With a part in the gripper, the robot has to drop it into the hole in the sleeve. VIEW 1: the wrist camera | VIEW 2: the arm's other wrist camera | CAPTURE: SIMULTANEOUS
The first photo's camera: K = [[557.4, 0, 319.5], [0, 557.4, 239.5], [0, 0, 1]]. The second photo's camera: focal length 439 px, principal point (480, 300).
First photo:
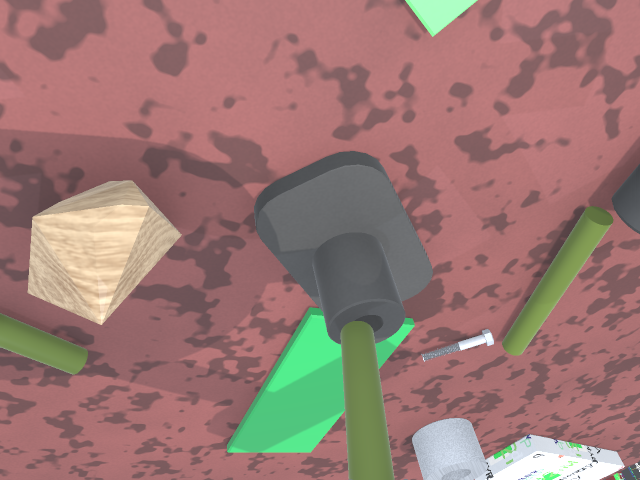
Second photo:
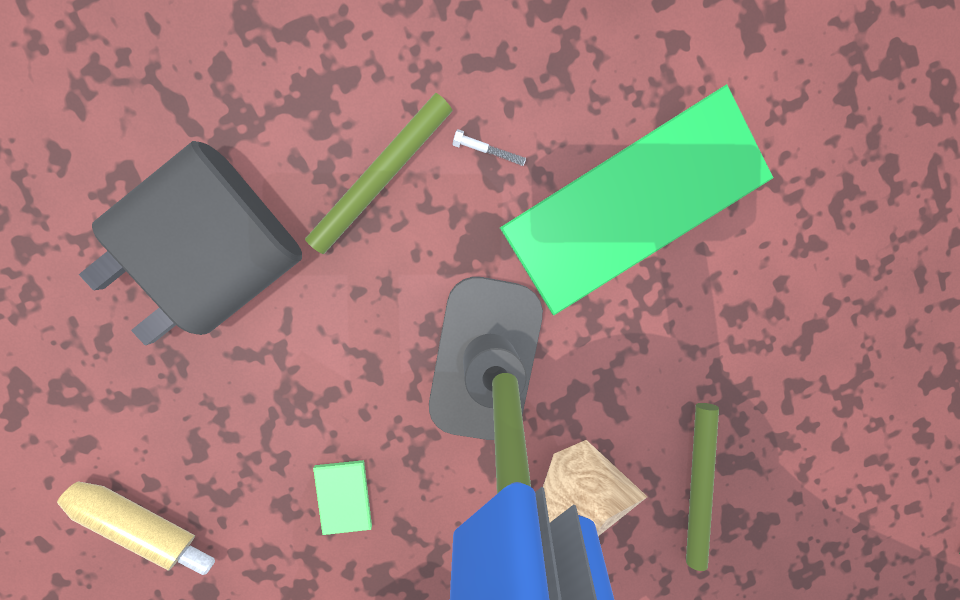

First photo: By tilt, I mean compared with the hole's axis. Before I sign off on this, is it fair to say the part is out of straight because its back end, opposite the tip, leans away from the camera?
No
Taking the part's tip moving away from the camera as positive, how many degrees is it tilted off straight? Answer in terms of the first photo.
20°
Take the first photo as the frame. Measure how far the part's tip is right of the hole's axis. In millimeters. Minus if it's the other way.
-2.7
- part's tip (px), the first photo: (357, 334)
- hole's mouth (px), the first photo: (366, 325)
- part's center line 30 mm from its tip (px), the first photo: (367, 437)
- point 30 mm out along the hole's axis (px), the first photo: (402, 453)
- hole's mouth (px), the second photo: (495, 378)
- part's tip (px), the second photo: (505, 383)
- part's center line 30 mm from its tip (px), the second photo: (512, 465)
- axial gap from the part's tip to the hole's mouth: 1.5 mm
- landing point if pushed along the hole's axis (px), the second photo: (504, 381)
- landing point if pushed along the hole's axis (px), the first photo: (355, 328)
